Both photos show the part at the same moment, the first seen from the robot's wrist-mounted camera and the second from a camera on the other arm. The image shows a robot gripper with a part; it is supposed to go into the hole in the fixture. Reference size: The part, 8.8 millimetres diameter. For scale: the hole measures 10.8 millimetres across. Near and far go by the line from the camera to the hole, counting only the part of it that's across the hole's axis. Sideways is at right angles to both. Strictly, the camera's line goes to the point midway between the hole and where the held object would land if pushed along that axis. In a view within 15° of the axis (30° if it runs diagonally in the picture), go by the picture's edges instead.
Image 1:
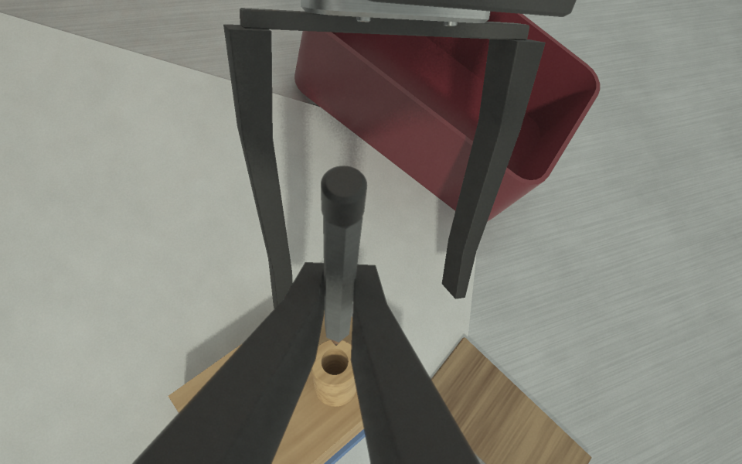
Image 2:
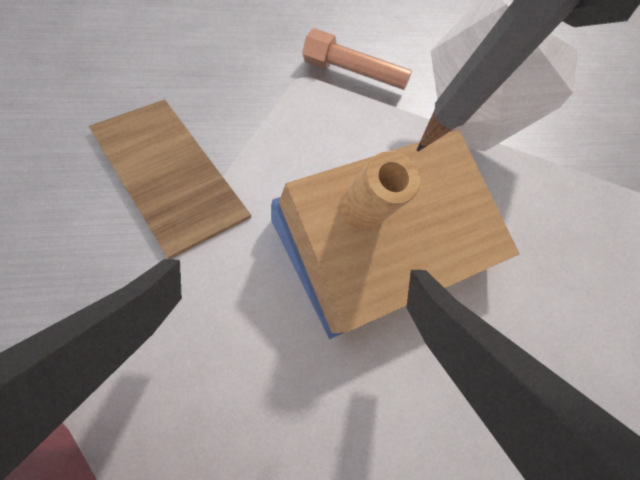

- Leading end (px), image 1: (336, 344)
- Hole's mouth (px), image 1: (334, 361)
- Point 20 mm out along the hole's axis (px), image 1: (334, 343)
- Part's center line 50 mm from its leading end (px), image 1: (338, 291)
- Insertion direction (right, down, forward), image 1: [-0.05, 0.55, 0.84]
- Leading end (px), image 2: (417, 150)
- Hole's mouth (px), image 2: (393, 176)
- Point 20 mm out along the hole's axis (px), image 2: (422, 149)
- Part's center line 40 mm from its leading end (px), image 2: (511, 40)
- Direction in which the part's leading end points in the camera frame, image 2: [-0.21, 0.31, 0.93]
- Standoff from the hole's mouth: 18.7 mm
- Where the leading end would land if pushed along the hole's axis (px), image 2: (391, 176)
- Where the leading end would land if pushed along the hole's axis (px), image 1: (336, 361)
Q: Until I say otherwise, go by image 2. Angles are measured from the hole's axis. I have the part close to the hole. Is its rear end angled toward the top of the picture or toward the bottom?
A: Top
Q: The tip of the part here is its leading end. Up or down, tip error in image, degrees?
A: Down 3.2°
